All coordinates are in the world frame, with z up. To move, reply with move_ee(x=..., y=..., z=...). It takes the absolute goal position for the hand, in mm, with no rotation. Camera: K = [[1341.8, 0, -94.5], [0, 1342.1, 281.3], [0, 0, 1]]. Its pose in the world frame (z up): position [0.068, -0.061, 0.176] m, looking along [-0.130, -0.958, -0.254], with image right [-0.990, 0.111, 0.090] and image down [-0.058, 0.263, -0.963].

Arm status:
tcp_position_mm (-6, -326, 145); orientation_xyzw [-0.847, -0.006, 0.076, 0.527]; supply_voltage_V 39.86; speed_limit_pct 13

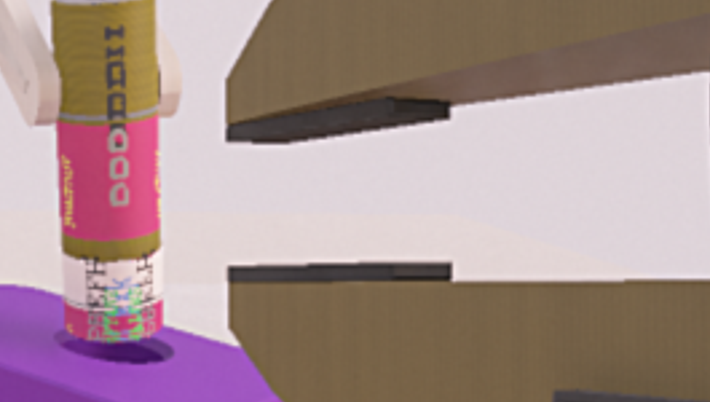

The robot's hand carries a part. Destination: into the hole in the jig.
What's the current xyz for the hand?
(-6, -326, 145)
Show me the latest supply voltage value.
39.86 V
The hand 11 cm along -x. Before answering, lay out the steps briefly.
Now at (-6, -326, 145)
Move by (-110, 0, 0)
x: -6 - 110 = -116
y: -326 + 0 = -326
z: 145 + 0 = 145
Answer: move_ee(x=-116, y=-326, z=145)
